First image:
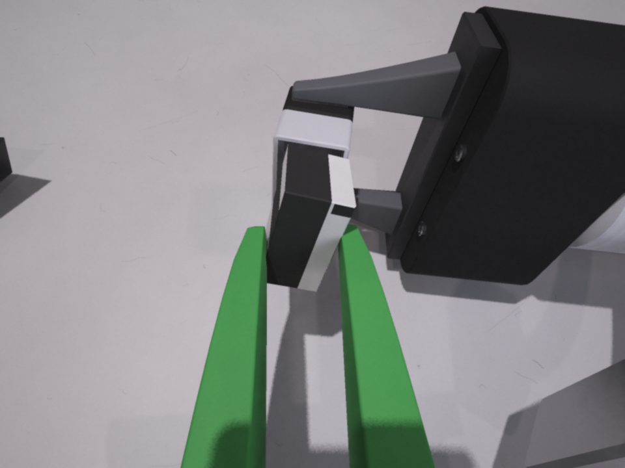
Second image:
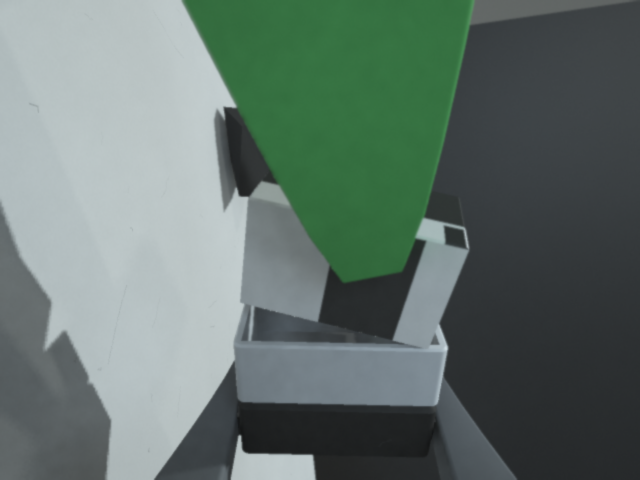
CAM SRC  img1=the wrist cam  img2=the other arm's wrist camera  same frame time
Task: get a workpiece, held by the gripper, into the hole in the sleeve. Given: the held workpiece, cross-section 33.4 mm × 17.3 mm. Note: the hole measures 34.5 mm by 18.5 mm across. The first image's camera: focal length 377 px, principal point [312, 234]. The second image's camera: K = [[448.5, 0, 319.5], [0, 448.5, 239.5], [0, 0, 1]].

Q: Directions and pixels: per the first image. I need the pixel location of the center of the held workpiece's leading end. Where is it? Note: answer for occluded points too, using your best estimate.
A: [303, 198]

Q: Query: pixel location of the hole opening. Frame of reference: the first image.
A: [305, 190]

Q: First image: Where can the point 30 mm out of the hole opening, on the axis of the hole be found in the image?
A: [289, 270]

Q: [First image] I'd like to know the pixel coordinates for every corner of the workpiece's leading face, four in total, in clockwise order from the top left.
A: [288, 143], [348, 158], [315, 241], [264, 231]

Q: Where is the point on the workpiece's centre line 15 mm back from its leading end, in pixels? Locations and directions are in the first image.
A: [302, 231]

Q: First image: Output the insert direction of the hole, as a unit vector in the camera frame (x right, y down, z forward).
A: [0.13, -0.76, 0.64]

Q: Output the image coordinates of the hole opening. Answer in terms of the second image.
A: [338, 312]

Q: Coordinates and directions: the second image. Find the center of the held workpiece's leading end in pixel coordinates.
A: [339, 296]

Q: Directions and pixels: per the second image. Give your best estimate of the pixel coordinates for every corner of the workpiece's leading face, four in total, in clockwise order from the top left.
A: [267, 251], [426, 289], [427, 350], [239, 304]

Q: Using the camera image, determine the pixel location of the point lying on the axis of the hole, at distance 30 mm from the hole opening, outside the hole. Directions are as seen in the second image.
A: [345, 159]

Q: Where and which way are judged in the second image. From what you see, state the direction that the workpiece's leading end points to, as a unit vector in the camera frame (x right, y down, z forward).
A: [-0.15, 0.83, 0.54]

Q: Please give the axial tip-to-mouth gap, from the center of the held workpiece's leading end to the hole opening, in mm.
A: 3

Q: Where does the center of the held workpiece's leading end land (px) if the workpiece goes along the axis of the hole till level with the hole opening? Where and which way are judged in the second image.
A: [338, 311]

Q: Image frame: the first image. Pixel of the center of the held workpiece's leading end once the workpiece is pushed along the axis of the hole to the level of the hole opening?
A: [304, 190]

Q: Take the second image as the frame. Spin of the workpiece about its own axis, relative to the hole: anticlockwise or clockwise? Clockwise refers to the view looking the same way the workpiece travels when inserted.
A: Clockwise

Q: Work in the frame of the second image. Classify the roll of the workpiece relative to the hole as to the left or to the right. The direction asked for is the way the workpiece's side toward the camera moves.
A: Left

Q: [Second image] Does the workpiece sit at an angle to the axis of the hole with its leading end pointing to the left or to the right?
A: Left

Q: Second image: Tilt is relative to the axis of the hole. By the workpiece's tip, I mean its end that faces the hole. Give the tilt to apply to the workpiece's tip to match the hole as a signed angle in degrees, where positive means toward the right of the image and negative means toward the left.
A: +8°

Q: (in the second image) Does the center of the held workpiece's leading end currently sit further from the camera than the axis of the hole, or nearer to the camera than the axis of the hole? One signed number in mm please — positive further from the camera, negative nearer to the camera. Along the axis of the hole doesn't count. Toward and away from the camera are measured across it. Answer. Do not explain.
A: 0

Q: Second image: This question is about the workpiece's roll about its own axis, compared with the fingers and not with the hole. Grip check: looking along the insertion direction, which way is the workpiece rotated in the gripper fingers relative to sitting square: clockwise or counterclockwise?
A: Clockwise

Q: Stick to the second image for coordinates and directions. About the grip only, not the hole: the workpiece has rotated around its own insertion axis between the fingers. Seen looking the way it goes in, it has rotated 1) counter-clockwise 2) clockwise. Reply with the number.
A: 2

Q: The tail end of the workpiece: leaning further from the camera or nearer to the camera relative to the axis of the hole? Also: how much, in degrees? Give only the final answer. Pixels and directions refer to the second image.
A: 7° nearer

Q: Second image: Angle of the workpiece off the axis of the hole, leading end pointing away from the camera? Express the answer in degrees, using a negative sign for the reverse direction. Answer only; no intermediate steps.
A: 7

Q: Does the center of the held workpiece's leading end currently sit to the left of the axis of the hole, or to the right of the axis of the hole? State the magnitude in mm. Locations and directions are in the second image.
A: 0 mm
